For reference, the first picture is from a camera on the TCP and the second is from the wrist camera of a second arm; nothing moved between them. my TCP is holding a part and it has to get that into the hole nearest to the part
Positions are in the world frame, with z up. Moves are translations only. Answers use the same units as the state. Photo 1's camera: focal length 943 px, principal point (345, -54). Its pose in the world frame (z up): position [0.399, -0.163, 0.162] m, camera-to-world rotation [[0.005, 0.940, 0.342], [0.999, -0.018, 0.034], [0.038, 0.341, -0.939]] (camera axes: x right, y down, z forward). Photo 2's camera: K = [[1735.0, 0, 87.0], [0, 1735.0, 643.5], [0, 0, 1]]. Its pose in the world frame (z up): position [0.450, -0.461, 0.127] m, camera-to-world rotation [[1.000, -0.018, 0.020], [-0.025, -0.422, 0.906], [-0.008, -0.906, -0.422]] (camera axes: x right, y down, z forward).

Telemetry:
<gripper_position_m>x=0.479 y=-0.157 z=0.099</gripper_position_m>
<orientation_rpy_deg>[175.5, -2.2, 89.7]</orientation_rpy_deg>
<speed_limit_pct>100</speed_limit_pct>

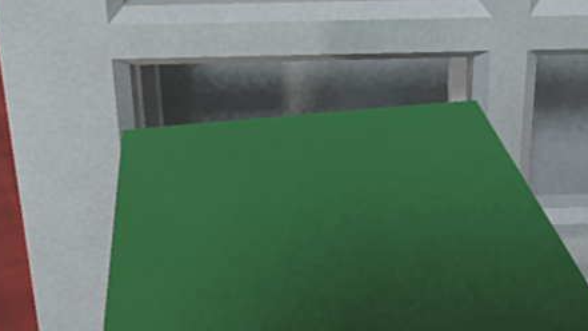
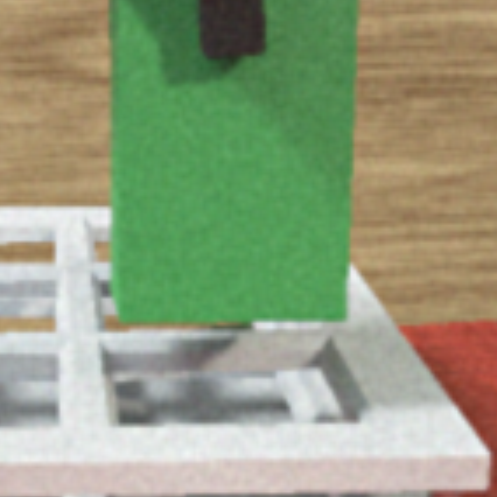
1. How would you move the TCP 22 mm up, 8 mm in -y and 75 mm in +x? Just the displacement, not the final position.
x=0.075 y=-0.008 z=0.022

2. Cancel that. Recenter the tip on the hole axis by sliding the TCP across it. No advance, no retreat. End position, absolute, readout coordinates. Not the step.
x=0.481 y=-0.157 z=0.099
